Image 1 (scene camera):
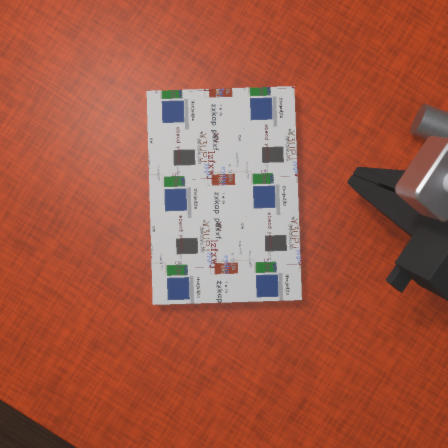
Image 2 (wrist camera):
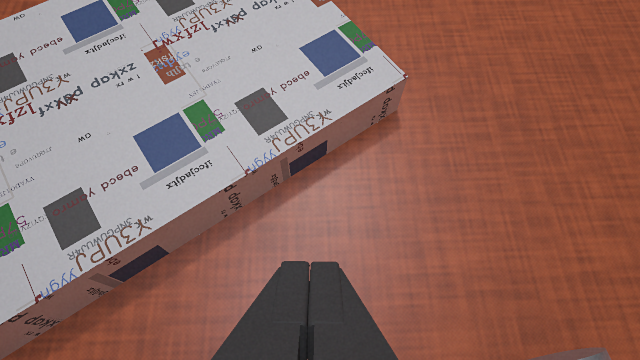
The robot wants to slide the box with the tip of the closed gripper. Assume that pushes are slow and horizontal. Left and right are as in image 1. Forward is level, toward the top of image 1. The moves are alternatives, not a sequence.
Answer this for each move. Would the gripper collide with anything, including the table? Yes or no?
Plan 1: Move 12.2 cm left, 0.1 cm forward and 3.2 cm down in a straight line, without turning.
Yes
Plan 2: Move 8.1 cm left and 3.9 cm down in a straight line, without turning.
Yes
